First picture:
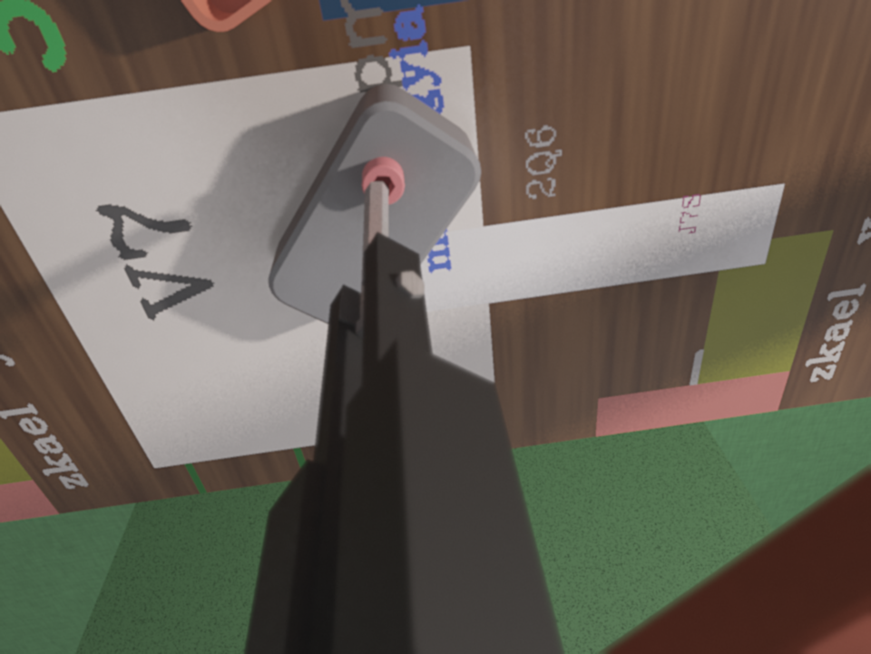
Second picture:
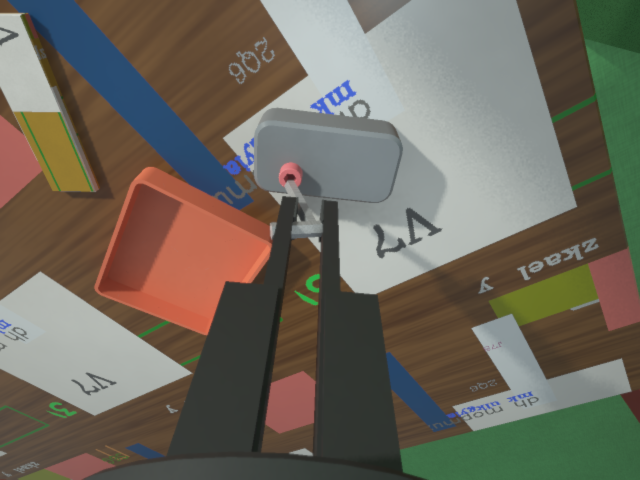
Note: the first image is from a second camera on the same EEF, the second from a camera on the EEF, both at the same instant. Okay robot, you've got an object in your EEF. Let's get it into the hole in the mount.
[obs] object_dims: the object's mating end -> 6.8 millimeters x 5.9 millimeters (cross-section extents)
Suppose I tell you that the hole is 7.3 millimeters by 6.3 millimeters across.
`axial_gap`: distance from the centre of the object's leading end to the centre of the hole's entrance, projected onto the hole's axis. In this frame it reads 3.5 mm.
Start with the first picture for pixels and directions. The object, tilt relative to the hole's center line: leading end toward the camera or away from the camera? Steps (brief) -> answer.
If it were straight, the object would be seen about 22° from end-on
It's seen about 39° from end-on
Its tail end leans 39 - 22 = 17° away from the camera, so its leading end points toward the camera
Answer: Toward
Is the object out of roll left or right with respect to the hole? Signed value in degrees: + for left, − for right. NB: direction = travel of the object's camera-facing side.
1
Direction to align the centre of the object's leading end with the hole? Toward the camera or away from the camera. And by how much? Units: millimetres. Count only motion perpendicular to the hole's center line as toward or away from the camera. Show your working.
The first picture: leading end at (376, 188), hole at (383, 186)
The second picture: leading end at (290, 185), hole at (290, 179)
Let g be the gap along the axis, d the offset away from the first picture's camera, and s the offset to the right in the first picture
s ≈ -1.9 mm
In the first picture it looks 0.8 mm out along the axis: 0.37 g + 0.93 d + 0.01 s = 0.8
In the second picture it looks 3.3 mm out along the axis: 0.47 g - 0.55 d - 0.69 s = 3.3
Solving: g = 3.6 mm, d = -0.5 mm
Answer: 0.5 mm away
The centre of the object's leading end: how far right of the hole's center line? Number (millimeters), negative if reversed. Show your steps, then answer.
Leading end at (376, 188), hole at (383, 186)
Gap along the axis ≈ 3.5 mm
Pushed straight in, it lands at (376, 184)
Its miss has a component of 6.6 px left
Scale that way ≈ 3.4 px/mm
Offset = 6.6 / 3.4 = 1.9 mm
Answer: -1.9
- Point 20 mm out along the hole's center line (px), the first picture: (384, 214)
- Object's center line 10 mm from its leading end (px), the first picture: (376, 212)
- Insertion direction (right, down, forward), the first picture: [-0.09, -0.58, 0.81]
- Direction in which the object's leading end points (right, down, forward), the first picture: [-0.05, -0.79, 0.61]
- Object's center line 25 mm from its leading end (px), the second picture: (300, 204)
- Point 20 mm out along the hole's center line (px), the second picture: (286, 198)
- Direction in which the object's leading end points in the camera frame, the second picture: [-0.26, -0.49, 0.83]
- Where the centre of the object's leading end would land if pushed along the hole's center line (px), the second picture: (291, 182)
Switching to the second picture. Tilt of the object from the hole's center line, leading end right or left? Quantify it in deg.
15° left
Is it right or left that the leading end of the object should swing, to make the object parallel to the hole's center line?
Right
